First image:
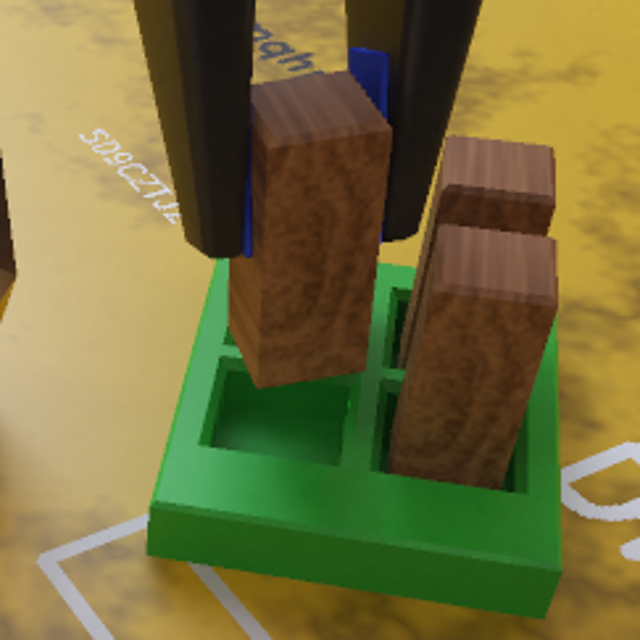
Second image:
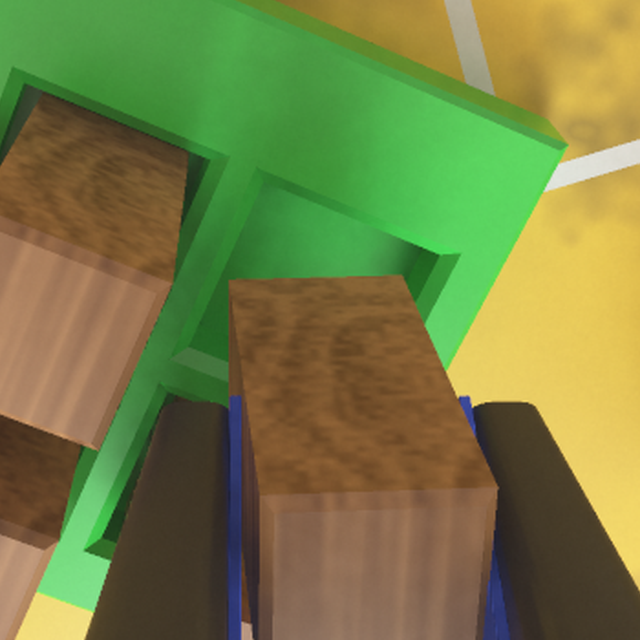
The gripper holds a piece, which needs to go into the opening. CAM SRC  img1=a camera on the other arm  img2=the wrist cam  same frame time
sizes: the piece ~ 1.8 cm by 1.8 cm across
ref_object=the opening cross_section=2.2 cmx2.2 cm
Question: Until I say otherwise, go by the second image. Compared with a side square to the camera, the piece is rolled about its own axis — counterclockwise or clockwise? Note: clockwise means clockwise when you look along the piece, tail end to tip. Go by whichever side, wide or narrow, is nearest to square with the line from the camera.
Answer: clockwise
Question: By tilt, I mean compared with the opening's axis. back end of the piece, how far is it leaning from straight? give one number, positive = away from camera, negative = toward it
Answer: +2°
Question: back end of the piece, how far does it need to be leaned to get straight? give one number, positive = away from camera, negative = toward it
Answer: -2°
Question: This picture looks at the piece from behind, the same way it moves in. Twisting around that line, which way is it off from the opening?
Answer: Counterclockwise.
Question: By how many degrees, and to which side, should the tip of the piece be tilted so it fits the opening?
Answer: 4° to the right
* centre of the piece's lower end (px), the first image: x=294, y=352
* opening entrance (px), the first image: x=282, y=409
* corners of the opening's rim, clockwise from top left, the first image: x=227, y=361, x=352, y=379, x=341, y=460, x=209, y=440
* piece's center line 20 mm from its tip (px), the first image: x=301, y=245
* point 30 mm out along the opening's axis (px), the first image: x=305, y=257
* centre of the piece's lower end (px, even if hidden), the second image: x=312, y=351
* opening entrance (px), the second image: x=313, y=307
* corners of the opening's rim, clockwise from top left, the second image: x=263, y=186, x=442, y=259, x=359, y=419, x=187, y=352
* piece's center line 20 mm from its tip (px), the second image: x=337, y=446
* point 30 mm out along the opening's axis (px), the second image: x=329, y=430
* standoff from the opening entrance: 11.7 mm
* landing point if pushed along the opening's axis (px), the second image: x=307, y=309
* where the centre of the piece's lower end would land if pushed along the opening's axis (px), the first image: x=285, y=407
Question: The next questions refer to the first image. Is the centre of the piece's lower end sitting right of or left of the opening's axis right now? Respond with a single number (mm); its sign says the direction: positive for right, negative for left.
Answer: +0.5
